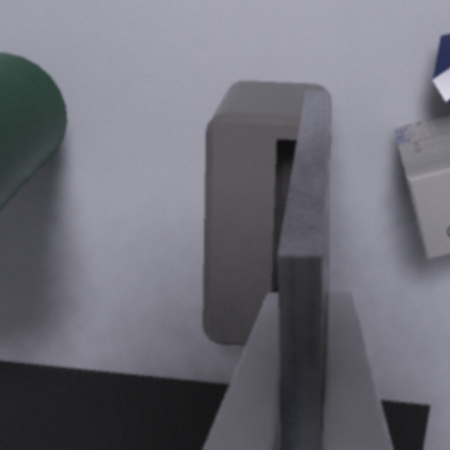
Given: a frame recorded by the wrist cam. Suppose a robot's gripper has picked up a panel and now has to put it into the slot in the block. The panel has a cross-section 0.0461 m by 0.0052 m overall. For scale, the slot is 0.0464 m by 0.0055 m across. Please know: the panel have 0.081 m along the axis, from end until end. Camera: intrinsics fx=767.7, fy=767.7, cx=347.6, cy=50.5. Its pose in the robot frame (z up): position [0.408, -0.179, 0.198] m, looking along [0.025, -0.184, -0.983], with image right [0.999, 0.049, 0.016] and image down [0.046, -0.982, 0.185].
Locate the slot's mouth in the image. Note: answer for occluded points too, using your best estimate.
[285, 237]
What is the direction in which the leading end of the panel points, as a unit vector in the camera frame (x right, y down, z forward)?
[-0.01, -0.19, 0.98]
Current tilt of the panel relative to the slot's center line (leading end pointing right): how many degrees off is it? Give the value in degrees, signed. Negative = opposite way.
0.1
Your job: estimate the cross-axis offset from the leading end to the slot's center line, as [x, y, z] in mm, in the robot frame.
[-7.0, -11.5, 0.0]
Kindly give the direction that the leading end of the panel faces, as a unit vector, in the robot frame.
[0.00, 0.00, -1.00]
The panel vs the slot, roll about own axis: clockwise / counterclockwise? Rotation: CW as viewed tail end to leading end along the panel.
Counterclockwise
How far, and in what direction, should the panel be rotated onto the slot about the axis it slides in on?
2.8 degrees clockwise
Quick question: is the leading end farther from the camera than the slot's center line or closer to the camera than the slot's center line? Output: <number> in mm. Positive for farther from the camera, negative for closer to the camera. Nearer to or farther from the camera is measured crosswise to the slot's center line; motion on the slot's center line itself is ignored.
-12.0
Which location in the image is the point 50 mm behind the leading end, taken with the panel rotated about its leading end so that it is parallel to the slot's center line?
[311, 304]
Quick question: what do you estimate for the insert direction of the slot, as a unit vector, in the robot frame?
[0.00, 0.00, -1.00]
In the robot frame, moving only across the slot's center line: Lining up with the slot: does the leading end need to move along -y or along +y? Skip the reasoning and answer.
-y
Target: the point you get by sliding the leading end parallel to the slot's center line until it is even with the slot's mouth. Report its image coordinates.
[318, 190]
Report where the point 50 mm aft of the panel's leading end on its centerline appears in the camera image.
[310, 304]
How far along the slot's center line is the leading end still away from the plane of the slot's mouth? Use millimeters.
0.2 mm
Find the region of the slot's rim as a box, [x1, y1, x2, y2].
[270, 138, 301, 331]
